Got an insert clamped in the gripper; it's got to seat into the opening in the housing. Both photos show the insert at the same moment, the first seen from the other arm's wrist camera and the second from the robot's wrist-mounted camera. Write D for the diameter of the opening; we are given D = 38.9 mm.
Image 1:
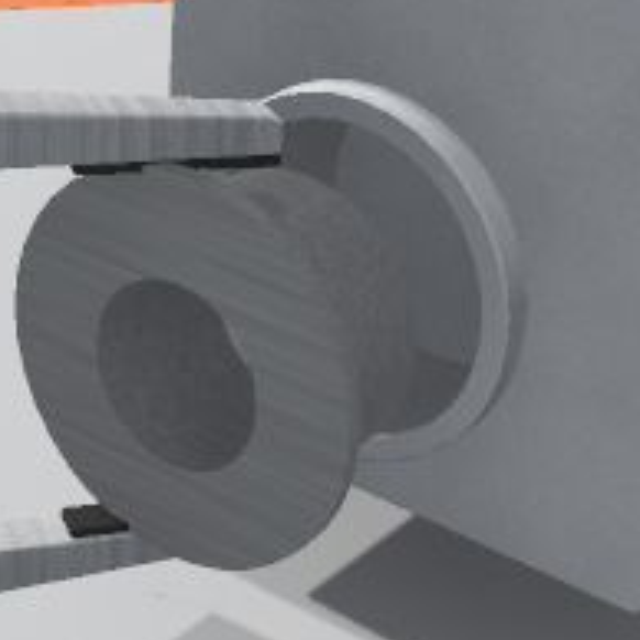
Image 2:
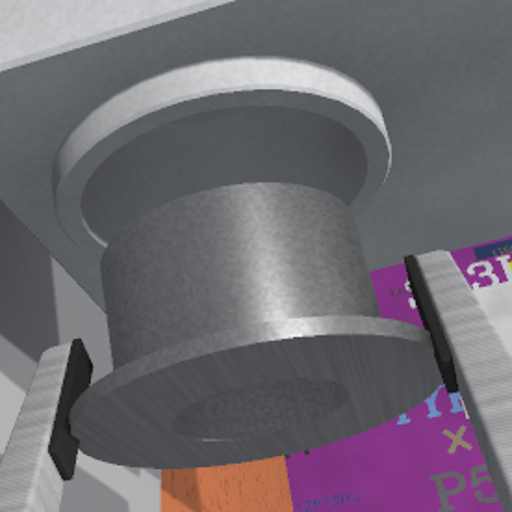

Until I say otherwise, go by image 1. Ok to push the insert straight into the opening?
Yes. It's lined up and straight, so guide it straight in.
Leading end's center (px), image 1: x=293, y=313
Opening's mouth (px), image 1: x=340, y=284
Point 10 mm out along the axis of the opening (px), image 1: x=291, y=311
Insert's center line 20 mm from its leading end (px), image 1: x=183, y=372
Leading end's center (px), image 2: x=228, y=254
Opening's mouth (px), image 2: x=225, y=196
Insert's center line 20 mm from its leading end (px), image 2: x=257, y=399
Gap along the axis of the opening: 9 mm
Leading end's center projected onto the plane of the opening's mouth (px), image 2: x=217, y=196
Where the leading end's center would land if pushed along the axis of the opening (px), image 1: x=336, y=290
